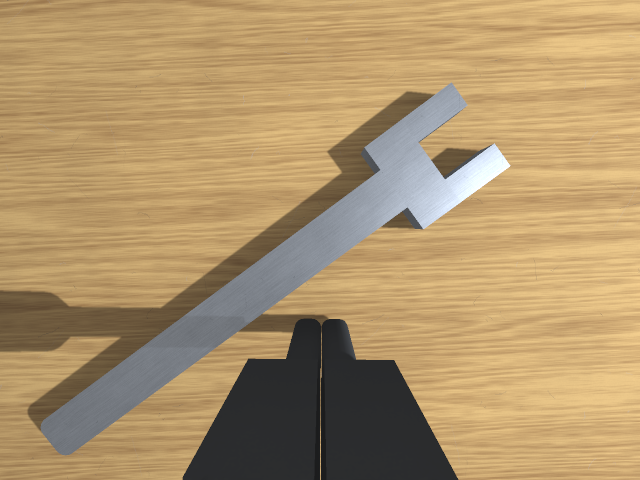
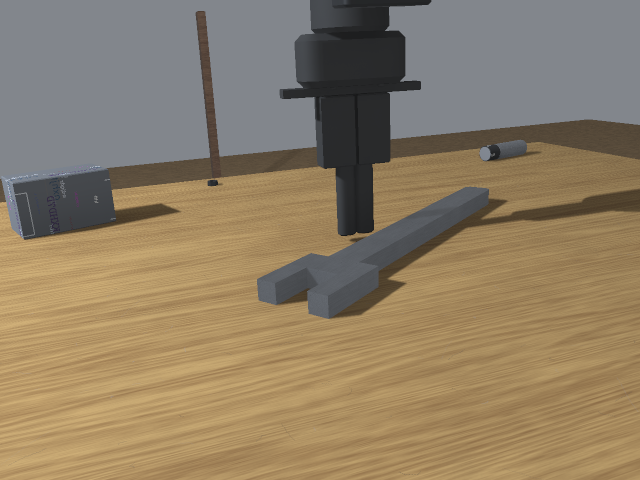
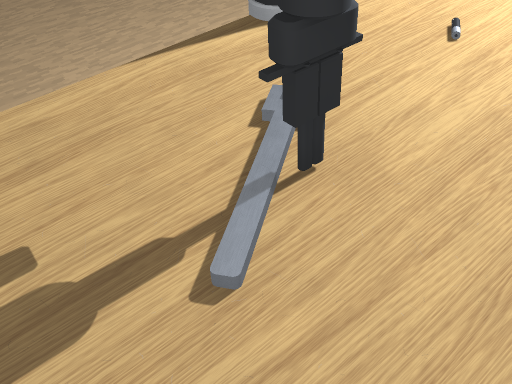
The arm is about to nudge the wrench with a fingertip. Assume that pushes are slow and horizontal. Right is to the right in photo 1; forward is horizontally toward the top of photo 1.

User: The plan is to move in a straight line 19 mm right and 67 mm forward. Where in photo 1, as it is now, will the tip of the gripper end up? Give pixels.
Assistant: [358, 198]

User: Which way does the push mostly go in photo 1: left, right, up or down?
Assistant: up

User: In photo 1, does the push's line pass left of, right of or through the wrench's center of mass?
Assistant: Right of it

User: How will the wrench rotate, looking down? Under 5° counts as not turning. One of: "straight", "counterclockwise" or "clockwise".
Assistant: counterclockwise

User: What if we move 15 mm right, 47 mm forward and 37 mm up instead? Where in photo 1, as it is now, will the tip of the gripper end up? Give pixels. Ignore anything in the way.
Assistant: [360, 240]

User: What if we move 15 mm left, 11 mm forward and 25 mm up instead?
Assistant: [286, 321]
